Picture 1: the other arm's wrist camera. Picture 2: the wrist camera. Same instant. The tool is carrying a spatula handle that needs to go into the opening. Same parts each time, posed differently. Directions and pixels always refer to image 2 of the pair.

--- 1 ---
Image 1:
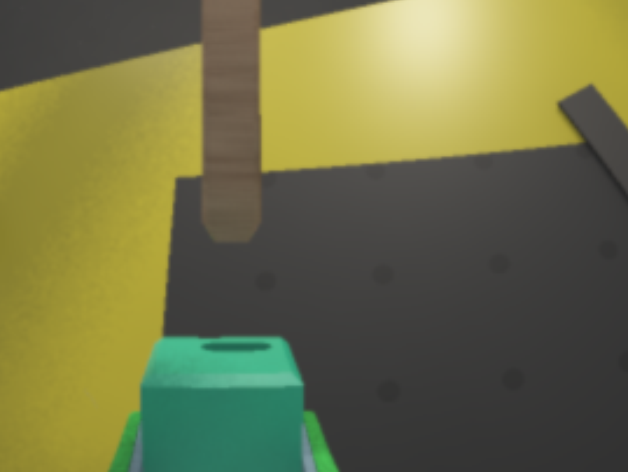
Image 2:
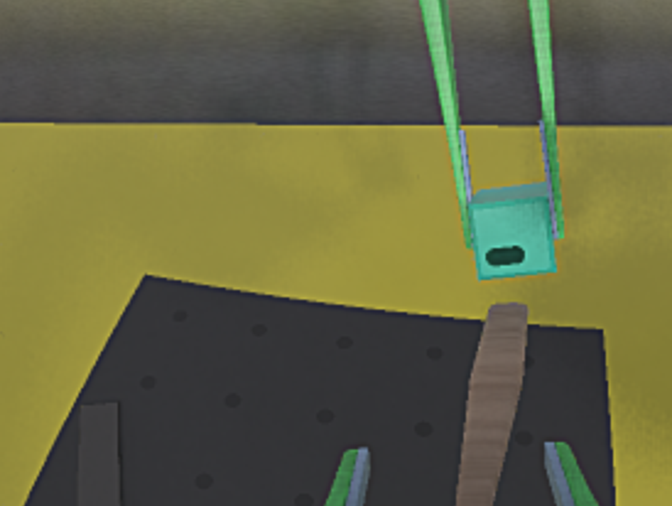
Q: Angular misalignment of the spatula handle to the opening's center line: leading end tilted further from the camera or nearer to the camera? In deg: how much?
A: 0 degrees

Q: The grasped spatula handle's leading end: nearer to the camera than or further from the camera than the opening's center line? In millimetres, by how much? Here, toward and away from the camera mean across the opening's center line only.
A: Further, 11 mm

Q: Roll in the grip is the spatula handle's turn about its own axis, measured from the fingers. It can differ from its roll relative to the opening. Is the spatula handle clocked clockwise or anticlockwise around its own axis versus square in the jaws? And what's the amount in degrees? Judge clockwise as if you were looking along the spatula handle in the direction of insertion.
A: Anticlockwise, 2 degrees

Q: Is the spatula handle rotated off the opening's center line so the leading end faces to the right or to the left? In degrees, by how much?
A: 0 degrees

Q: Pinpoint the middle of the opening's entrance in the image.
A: (505, 256)

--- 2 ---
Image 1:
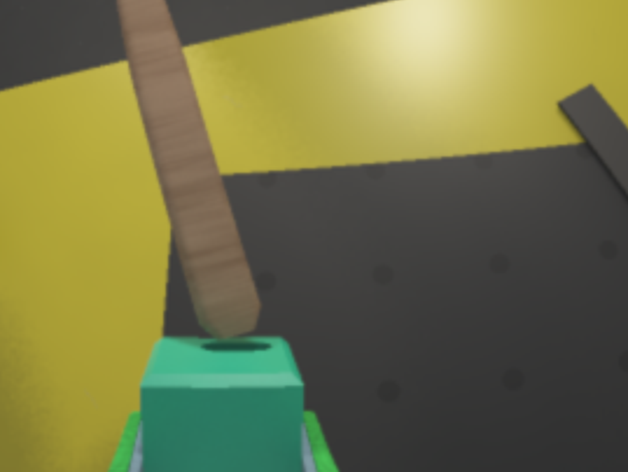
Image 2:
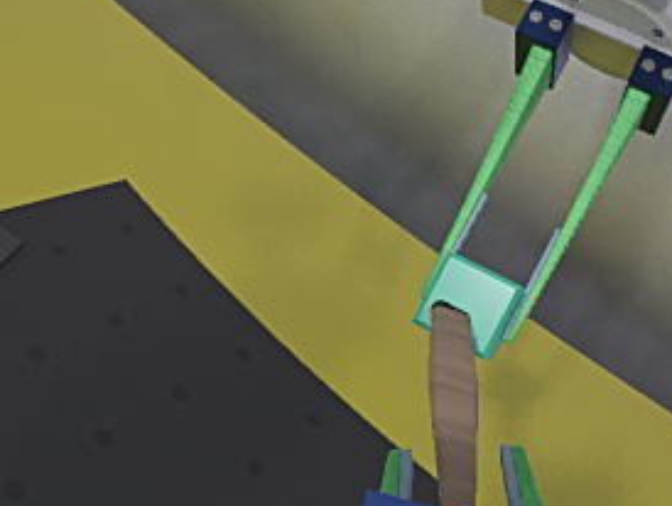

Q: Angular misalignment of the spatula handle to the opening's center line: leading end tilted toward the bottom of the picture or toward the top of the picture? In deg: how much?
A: Up, 20 degrees

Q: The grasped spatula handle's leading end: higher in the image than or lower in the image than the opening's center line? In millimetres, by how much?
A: 0 mm

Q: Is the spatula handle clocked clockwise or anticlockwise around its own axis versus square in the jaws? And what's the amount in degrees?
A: Clockwise, 20 degrees

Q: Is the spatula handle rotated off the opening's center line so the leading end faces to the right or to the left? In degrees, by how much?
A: Left, 8 degrees

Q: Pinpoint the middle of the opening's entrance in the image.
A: (450, 315)

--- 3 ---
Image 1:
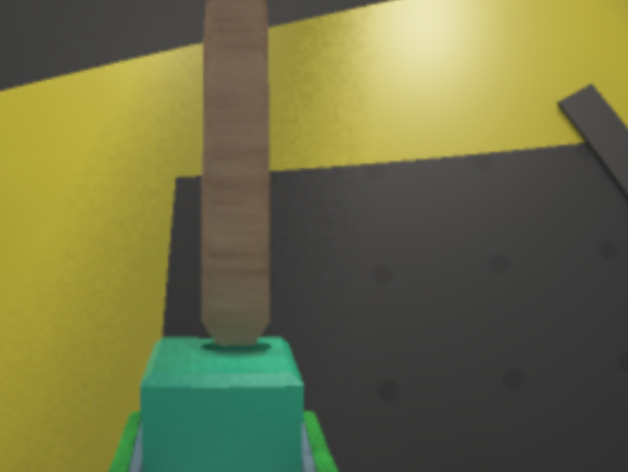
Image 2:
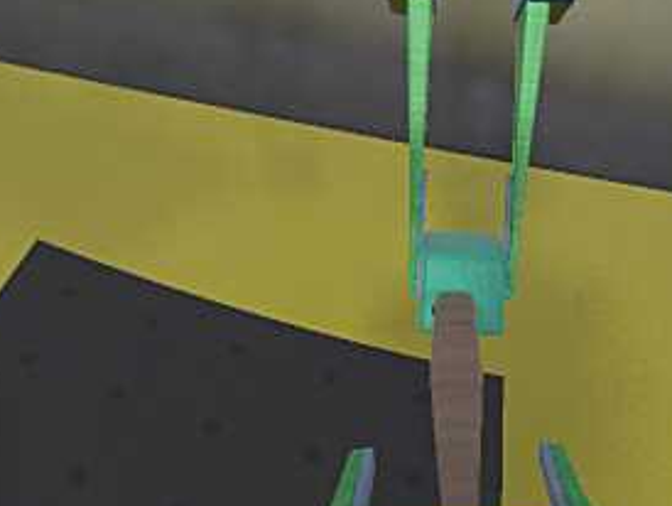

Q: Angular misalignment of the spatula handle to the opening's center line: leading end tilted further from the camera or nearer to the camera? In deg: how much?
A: Nearer, 3 degrees

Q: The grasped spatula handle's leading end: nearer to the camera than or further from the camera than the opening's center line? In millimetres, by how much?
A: Nearer, 5 mm

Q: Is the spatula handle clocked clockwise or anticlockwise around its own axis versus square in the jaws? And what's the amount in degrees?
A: 0 degrees

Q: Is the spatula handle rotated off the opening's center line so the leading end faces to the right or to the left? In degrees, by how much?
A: Right, 1 degree

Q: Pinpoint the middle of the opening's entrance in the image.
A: (453, 311)

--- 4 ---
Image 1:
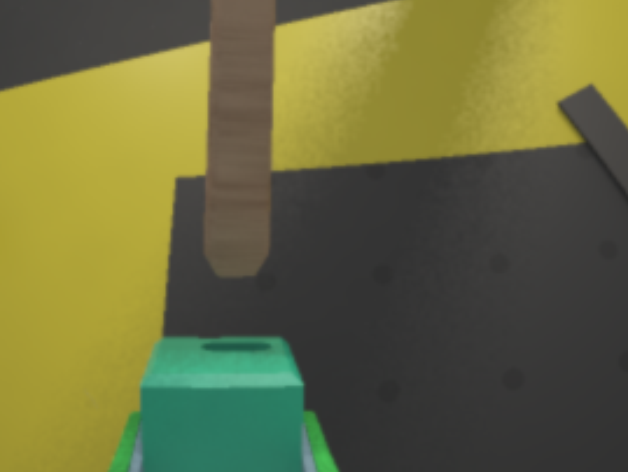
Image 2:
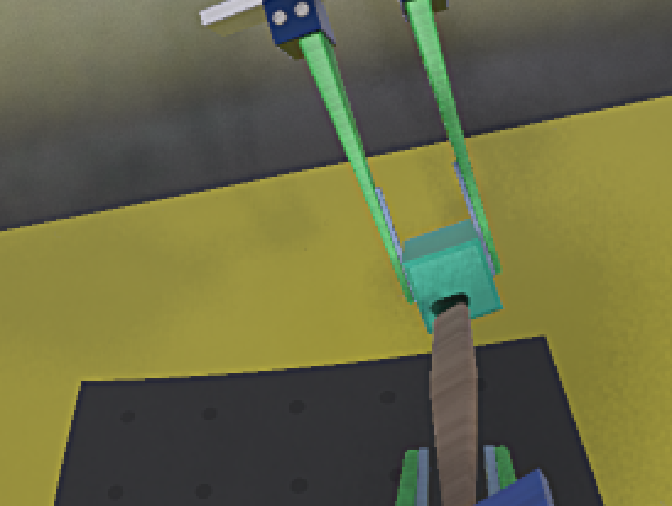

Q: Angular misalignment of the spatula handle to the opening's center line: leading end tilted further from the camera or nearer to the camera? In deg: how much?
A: Further, 1 degree

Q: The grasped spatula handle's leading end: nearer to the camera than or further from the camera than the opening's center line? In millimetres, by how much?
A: Nearer, 2 mm

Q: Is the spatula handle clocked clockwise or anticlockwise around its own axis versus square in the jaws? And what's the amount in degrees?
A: Anticlockwise, 32 degrees

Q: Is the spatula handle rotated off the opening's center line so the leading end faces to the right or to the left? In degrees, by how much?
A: Right, 2 degrees

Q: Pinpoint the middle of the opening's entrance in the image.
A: (450, 305)

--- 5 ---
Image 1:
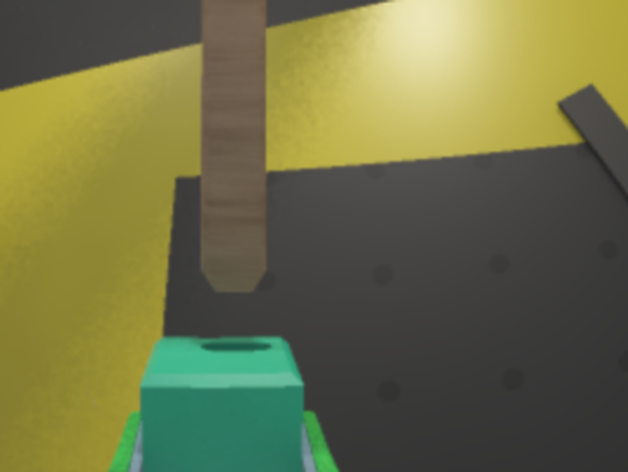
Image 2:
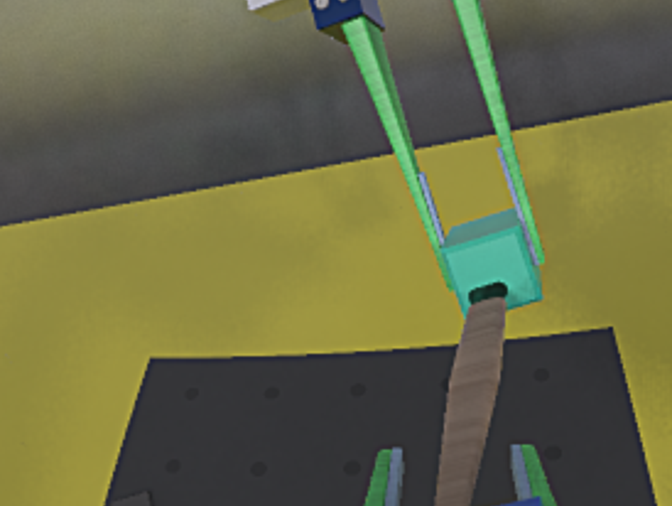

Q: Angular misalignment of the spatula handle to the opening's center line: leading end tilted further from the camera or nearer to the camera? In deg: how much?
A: 0 degrees

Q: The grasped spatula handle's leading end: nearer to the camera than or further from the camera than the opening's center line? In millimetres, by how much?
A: 0 mm

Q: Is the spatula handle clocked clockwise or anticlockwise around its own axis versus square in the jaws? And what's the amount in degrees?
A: Anticlockwise, 17 degrees

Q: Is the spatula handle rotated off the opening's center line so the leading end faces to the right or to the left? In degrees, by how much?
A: 0 degrees

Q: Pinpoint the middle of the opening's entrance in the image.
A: (488, 294)

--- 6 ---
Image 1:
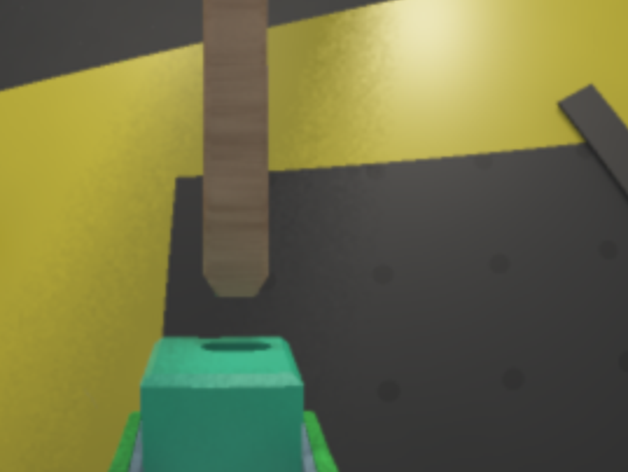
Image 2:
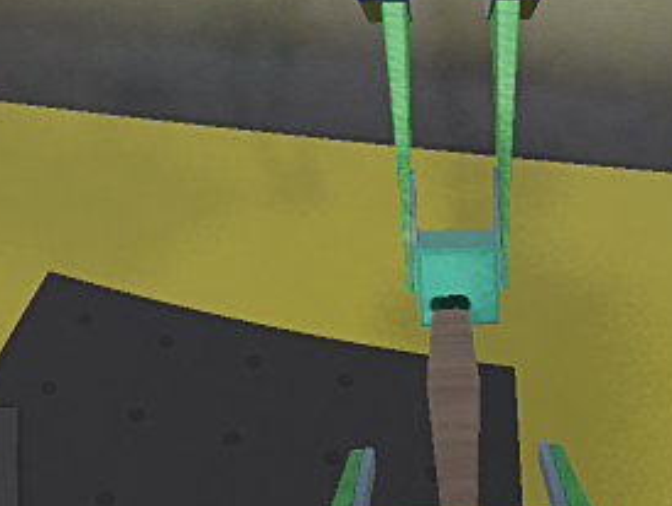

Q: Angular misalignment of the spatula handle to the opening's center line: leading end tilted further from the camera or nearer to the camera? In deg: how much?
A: 0 degrees

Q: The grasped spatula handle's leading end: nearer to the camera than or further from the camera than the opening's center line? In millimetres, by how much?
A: 0 mm

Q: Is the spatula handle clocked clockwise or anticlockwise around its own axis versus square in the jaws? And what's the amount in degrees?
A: 0 degrees

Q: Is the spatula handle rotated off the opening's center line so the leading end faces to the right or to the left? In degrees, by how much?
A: 0 degrees

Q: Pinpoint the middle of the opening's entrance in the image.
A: (450, 304)
